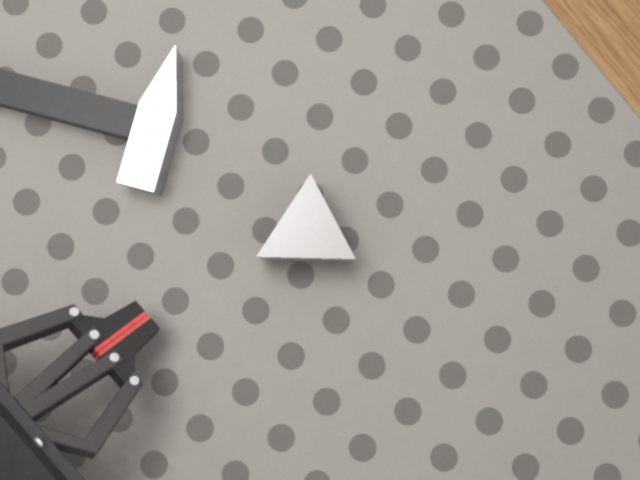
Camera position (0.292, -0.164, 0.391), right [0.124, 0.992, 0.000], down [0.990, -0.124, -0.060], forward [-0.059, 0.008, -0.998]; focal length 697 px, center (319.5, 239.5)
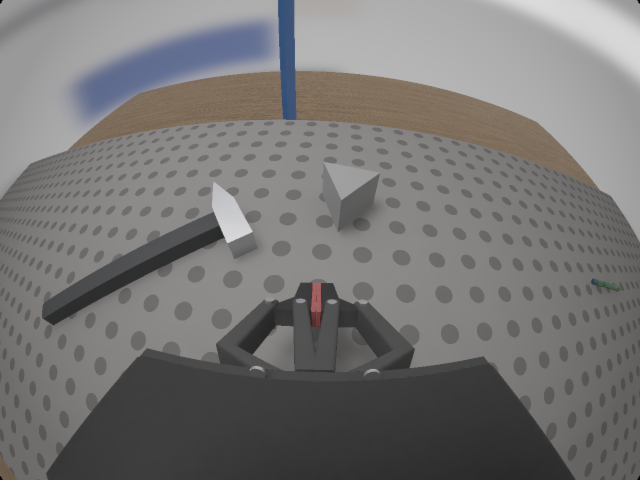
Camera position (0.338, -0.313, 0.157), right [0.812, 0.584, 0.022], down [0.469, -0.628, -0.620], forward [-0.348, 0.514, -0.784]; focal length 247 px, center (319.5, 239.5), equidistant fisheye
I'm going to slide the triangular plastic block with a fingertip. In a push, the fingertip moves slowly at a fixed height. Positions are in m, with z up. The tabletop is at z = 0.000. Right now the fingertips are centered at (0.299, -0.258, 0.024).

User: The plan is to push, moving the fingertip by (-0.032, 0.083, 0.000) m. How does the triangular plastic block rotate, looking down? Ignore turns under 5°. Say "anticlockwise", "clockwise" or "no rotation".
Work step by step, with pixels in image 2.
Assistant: The push goes from (316, 289) to (344, 194).
In image 2, it goes mostly up.
The center of mass is at (346, 193). Projected to the push's height, it's at (347, 188).
The push's line passes through the center of mass.
Pushing up, through the center of mass, slides it with almost no turn.
Answer: no rotation

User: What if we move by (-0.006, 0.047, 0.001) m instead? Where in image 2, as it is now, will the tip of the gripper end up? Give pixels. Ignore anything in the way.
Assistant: (348, 235)
